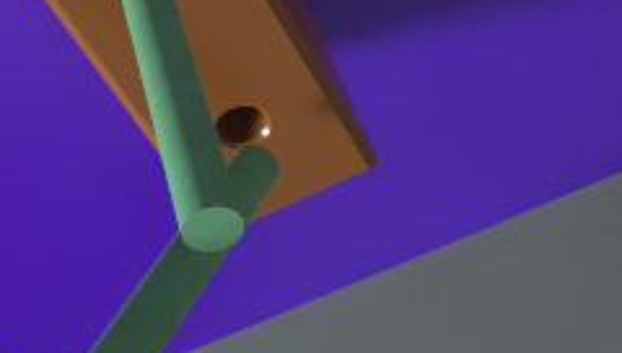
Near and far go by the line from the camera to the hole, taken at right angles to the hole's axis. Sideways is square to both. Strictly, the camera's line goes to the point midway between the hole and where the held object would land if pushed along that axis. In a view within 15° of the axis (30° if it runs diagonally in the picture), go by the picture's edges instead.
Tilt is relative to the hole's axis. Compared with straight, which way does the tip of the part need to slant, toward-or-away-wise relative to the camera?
Toward the camera
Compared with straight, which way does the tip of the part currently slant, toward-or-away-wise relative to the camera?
Away from the camera
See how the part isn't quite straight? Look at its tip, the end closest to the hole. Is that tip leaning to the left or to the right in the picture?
Right
